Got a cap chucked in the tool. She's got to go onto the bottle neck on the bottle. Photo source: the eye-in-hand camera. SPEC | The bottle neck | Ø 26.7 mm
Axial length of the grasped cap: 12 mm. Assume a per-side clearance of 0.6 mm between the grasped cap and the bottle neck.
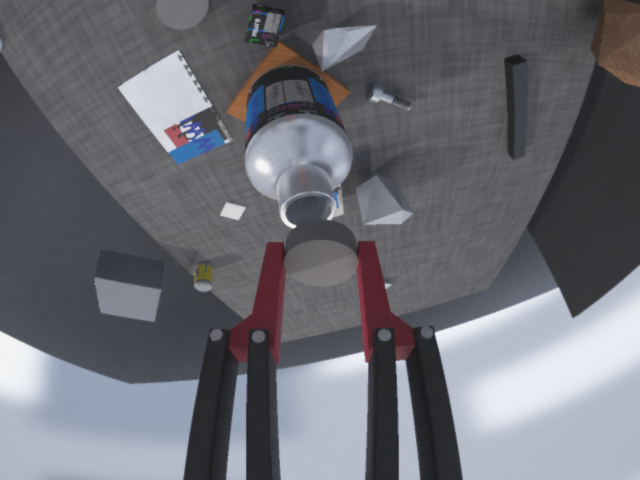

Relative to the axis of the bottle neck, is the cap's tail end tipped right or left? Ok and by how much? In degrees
8° left
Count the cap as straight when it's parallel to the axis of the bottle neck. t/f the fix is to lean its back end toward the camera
false
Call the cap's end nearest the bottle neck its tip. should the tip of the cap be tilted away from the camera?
no
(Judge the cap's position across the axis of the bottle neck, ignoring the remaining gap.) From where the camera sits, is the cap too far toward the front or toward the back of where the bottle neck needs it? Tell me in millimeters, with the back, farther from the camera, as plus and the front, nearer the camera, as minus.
+7.2 mm
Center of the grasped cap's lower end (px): x=320, y=244
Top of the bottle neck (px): x=308, y=212
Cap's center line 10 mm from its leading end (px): x=321, y=261
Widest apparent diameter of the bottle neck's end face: 55 px
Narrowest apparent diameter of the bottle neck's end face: 36 px
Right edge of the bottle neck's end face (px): x=335, y=207
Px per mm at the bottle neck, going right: 2.2
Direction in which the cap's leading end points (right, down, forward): [0.00, -0.73, 0.68]
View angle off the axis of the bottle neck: 50°
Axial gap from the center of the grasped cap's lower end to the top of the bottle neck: 13.9 mm
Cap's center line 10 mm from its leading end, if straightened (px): x=324, y=263
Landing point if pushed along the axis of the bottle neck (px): x=316, y=220
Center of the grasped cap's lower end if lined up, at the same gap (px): x=313, y=236
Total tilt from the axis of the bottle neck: 12°
